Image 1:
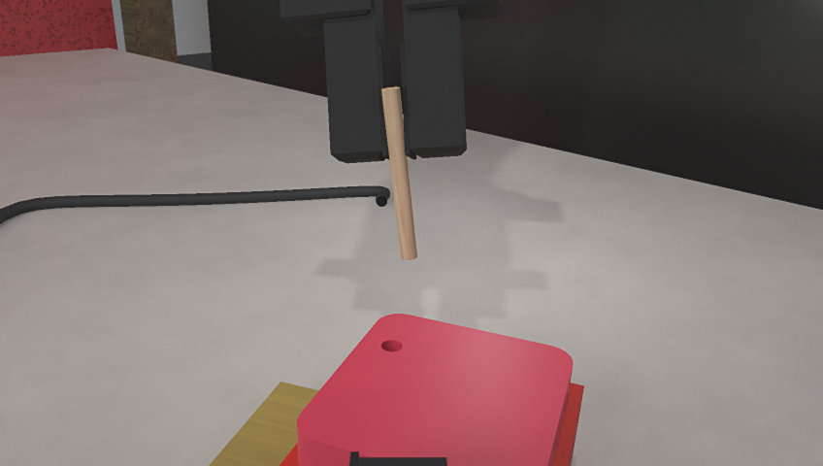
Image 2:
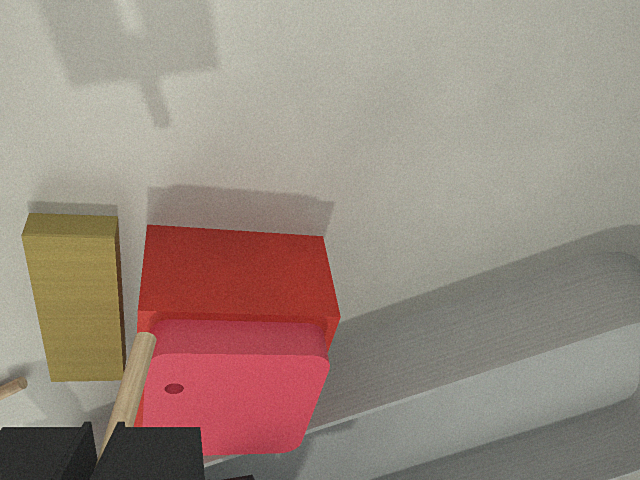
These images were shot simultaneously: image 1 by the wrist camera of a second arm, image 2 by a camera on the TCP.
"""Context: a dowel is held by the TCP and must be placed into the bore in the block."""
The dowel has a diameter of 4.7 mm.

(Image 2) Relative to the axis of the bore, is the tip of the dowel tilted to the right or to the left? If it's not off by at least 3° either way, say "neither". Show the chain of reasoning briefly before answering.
Tip at (145, 338)
10 mm back along its center line: (134, 376)
If it were straight, that would be at (142, 376)
The difference has a component of 7.3 px to the left
At about 4.96 px/mm, that's 7.3 / 4.96 = 1.5 mm
Its tail end leans asin(1.5 / 10) = 9° that way, so its tip points to the right
Final answer: Right
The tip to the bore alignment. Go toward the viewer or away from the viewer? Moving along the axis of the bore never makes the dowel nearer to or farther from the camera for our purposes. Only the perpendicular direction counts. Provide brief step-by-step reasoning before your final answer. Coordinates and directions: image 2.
Image 2: tip at (145, 338), bore at (174, 388)
Image 1: tip at (409, 257), bore at (391, 345)
Let g be the gap along the axis, d the offset away from image 2's camera, and s the offset to the right in image 2
s ≈ -7.5 mm
In image 2 it looks -10.9 mm out along the axis: 0.83 g + 0.55 d + 0.01 s = -10.9
In image 1 it looks 24.5 mm out along the axis: 0.84 g - 0.5 d - 0.19 s = 24.5
Solving: g = 8.3 mm, d = -32.2 mm
Final answer: Away
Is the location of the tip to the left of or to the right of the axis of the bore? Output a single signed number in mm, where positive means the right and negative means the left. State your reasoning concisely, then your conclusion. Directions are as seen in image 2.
Tip at (145, 338), bore at (174, 388)
Gap along the axis ≈ 8.3 mm
Pushed straight in, it lands at (148, 310)
Its miss has a component of 30.7 px to the left
Scale that way ≈ 4.1 px/mm
Offset = 30.7 / 4.1 = 7.5 mm
Final answer: -7.5
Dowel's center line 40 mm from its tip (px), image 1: (393, 114)
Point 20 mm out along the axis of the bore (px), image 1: (394, 270)
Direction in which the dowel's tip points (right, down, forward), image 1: [0.10, 0.94, 0.34]
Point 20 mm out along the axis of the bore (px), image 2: (171, 458)
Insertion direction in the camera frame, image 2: [-0.14, -0.66, 0.73]
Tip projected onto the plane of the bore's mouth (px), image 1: (408, 283)
